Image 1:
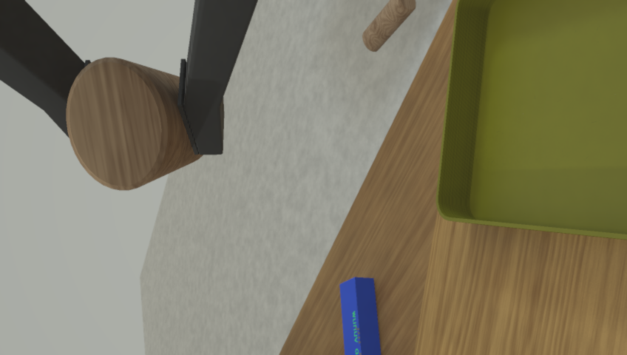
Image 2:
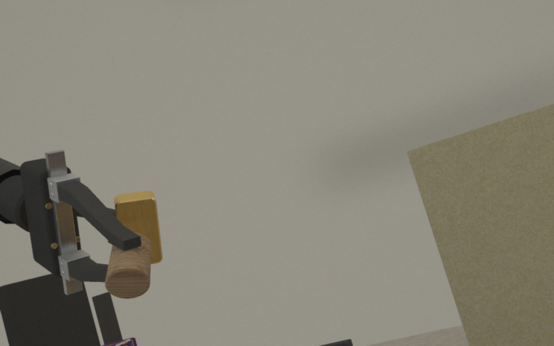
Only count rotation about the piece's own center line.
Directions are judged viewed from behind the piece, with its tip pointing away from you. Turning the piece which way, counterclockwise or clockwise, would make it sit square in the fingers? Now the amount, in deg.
clockwise, 7 degrees
